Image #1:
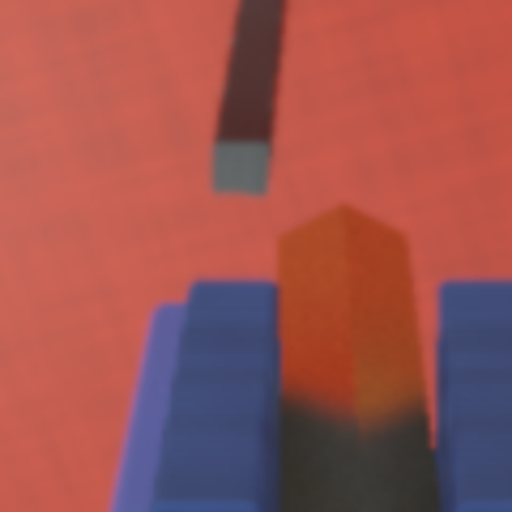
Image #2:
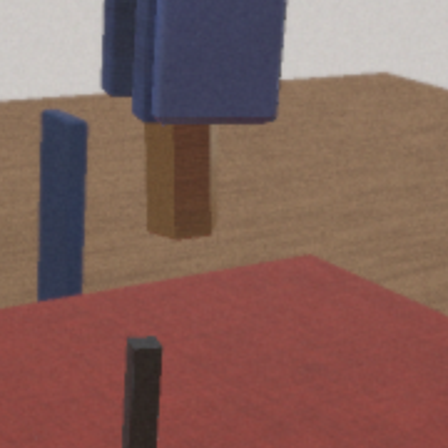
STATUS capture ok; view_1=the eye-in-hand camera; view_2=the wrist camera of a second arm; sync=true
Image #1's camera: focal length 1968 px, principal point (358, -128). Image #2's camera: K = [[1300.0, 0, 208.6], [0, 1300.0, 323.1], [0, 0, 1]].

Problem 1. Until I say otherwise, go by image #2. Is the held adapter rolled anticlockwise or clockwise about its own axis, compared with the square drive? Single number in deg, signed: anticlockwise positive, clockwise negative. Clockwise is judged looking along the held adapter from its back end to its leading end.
+1.2
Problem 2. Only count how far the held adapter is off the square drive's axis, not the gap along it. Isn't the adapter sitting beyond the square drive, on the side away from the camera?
No
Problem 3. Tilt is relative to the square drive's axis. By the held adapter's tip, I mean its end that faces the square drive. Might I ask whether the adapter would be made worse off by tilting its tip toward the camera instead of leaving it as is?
No
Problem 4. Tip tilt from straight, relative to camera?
3.9° away from the camera.
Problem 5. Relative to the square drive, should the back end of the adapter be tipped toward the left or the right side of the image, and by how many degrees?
Toward the right side, 4.1 degrees
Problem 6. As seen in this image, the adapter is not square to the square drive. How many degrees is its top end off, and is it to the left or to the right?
4.1 degrees, to the left
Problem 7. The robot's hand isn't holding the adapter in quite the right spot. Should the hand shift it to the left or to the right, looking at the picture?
It should shift it to the left.
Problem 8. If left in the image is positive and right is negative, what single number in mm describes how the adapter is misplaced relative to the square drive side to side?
-6.3 mm
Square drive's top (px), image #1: (240, 169)
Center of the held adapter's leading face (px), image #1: (342, 266)
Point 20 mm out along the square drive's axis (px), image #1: (229, 249)
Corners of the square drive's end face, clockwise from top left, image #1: (212, 142), (268, 143), (268, 195), (212, 194)
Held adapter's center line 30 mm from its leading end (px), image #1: (355, 460)
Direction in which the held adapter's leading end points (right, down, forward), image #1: [-0.04, -0.35, 0.93]
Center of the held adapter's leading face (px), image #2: (182, 227)
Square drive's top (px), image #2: (144, 342)
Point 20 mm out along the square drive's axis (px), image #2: (149, 252)
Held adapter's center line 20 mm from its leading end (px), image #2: (181, 128)
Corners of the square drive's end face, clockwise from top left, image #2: (126, 337), (154, 336), (163, 347), (134, 349)
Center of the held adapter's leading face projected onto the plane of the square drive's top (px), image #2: (174, 363)
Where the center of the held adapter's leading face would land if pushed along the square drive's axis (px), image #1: (344, 146)
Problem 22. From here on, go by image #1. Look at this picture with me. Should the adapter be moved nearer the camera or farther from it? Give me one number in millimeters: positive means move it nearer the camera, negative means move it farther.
-3.7 mm
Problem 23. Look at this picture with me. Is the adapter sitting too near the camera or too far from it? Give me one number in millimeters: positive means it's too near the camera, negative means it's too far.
+3.7 mm
